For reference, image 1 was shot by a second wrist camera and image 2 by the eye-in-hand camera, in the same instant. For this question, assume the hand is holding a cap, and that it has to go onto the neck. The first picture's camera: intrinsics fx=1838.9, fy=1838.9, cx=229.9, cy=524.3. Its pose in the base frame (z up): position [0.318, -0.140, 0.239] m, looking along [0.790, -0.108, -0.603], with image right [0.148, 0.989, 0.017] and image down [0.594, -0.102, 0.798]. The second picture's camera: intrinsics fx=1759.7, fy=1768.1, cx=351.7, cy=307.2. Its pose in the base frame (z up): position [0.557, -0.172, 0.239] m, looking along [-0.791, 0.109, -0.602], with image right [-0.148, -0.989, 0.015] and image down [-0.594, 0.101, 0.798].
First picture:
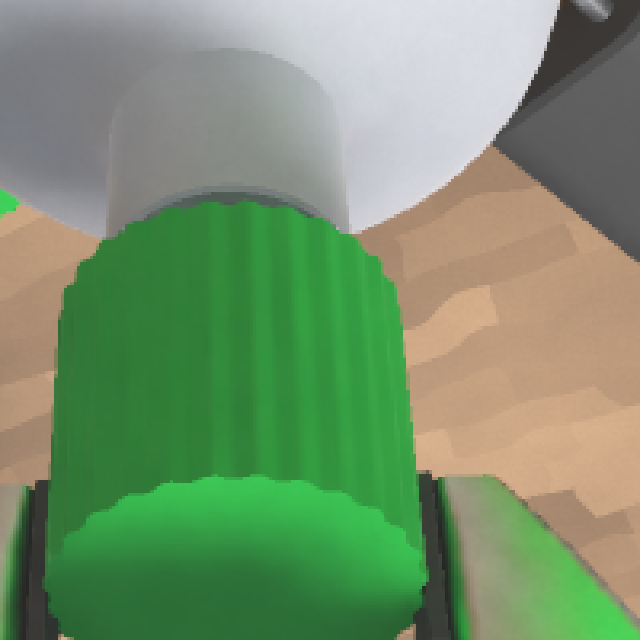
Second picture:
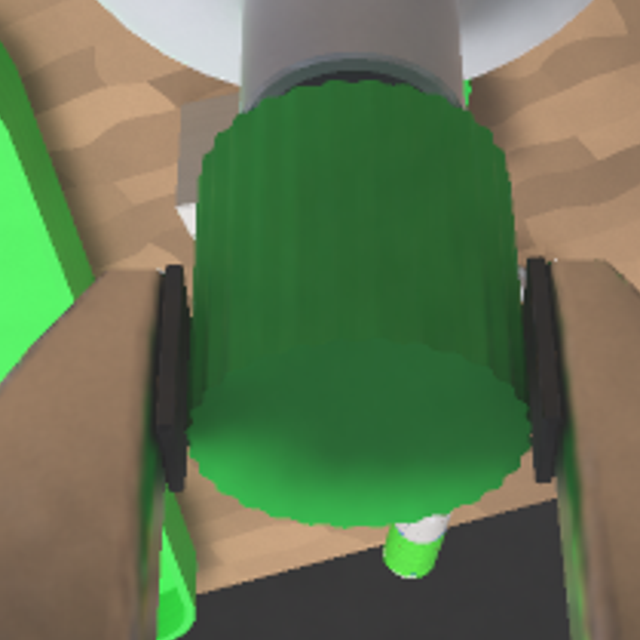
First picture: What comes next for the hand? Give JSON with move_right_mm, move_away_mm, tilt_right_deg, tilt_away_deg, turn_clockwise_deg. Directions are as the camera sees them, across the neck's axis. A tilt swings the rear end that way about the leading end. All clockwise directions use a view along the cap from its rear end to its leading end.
{"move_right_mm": 0.0, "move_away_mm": 0.6, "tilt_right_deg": 0, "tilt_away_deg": 0, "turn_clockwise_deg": 0}
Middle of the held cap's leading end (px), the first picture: x=229, y=327
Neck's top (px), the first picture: x=228, y=280
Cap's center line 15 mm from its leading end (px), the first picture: x=232, y=463
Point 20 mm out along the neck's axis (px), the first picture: x=232, y=457
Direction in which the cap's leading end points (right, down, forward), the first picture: [-0.02, -0.80, 0.60]
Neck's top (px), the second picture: x=352, y=137
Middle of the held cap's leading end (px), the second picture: x=354, y=189
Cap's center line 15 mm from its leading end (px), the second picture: x=356, y=318
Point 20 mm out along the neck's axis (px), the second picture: x=356, y=304
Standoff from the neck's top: 6 mm
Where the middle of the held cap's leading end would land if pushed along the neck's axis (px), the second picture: x=353, y=141
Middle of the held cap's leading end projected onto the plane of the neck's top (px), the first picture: x=228, y=276
